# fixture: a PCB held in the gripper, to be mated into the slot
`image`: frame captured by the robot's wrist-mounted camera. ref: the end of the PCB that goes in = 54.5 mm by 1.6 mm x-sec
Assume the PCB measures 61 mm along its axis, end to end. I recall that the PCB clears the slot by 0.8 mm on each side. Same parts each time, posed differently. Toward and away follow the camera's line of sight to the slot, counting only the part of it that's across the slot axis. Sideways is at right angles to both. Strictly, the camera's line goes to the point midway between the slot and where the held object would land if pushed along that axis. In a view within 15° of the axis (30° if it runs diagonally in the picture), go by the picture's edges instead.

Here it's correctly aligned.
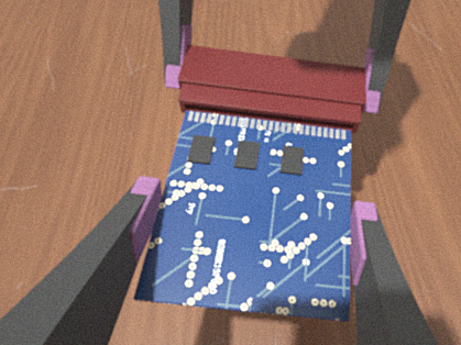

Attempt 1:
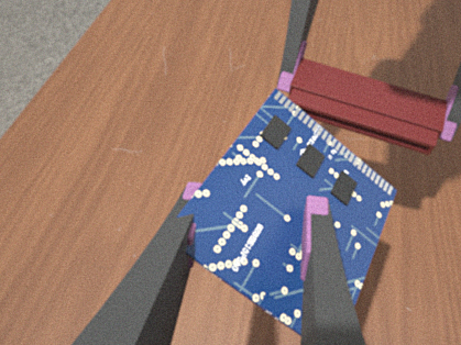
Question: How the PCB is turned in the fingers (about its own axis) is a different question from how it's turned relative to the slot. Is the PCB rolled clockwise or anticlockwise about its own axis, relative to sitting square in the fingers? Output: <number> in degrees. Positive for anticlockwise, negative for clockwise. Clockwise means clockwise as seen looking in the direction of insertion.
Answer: -26

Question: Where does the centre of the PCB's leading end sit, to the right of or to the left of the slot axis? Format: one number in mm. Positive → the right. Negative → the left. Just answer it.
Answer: -6

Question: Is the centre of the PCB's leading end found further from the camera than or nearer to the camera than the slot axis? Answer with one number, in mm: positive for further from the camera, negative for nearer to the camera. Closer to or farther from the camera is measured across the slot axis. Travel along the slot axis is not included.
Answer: -16

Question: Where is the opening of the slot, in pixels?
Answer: (358, 128)

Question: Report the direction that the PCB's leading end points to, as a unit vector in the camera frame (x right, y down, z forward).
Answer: [0.41, -0.69, 0.59]

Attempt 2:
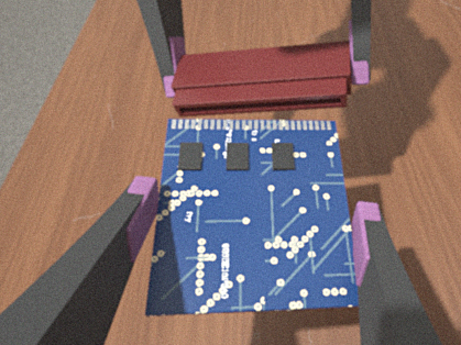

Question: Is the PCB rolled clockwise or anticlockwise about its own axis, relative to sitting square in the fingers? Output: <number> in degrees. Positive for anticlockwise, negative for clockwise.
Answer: 0

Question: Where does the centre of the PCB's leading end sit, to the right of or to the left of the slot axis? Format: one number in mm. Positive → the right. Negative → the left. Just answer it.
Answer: -1

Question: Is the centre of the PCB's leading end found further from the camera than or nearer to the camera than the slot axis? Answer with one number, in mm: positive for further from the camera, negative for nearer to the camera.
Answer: 0

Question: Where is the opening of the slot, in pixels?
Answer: (257, 106)

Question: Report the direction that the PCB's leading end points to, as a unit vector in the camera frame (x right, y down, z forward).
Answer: [-0.07, -0.86, 0.51]

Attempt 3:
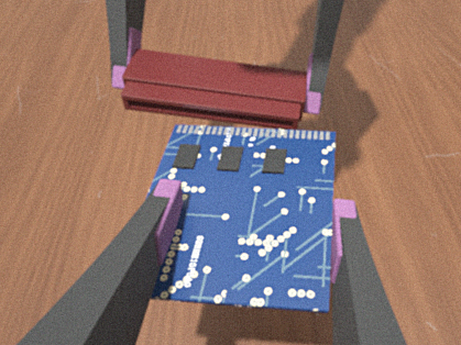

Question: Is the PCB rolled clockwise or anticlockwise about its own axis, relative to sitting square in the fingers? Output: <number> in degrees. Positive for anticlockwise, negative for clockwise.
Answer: 7

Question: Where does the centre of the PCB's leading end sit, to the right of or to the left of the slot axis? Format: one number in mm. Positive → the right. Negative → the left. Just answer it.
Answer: 15

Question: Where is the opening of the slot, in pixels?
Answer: (211, 114)

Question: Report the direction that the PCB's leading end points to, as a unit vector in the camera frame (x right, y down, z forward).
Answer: [0.09, -0.76, 0.64]

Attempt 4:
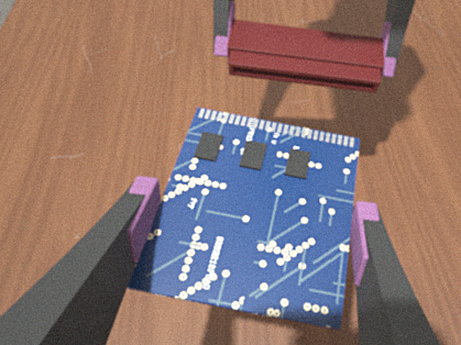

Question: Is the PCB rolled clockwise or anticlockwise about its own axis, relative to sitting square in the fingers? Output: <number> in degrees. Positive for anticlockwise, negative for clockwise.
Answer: 0

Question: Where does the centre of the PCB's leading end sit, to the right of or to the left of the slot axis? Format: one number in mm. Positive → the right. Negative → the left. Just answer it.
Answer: -8

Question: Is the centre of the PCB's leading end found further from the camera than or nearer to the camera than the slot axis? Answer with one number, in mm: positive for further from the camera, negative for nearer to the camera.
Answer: -11

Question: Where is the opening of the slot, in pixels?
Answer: (304, 78)

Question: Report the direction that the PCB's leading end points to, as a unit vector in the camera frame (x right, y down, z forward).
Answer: [0.16, -0.83, 0.54]

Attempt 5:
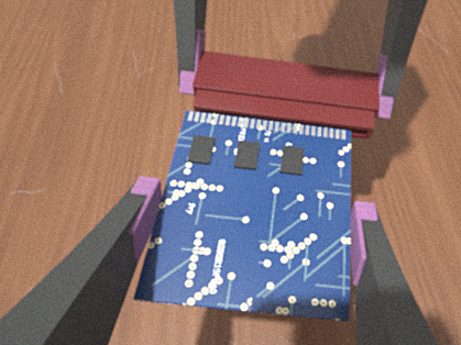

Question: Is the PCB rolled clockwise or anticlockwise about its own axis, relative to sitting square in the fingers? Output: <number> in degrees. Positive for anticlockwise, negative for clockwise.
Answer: 0

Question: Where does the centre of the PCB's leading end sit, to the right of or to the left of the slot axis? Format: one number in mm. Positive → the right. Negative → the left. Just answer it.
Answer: -5

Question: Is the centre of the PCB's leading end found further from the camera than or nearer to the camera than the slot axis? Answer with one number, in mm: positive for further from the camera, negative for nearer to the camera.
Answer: -1

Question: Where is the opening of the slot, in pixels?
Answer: (283, 123)

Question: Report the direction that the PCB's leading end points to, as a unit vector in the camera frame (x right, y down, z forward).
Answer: [0.08, -0.85, 0.52]

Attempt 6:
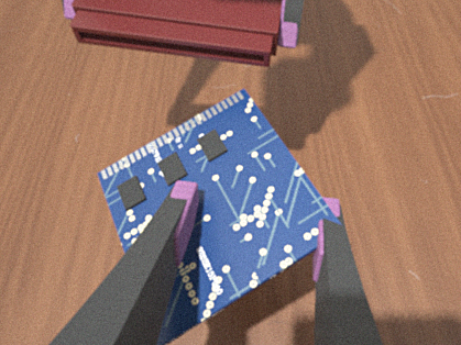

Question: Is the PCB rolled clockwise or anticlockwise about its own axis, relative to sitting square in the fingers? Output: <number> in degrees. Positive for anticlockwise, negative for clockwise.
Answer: 20

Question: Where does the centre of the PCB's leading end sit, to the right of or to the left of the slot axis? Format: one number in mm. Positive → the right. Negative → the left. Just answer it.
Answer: 8

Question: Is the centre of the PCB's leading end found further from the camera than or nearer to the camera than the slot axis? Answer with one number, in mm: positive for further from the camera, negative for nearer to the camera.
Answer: 19

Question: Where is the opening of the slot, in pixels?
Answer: (172, 47)

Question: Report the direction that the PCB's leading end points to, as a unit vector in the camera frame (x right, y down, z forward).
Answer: [-0.49, -0.70, 0.51]
